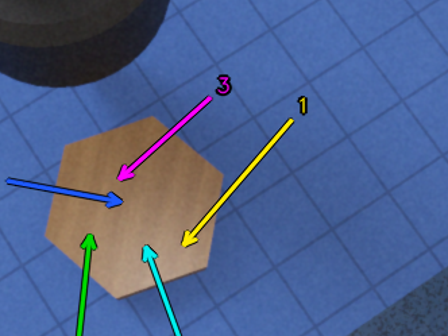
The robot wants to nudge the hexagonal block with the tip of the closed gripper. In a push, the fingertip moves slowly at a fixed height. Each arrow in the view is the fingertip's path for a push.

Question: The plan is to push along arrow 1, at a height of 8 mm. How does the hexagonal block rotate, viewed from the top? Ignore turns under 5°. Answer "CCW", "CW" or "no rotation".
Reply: CW
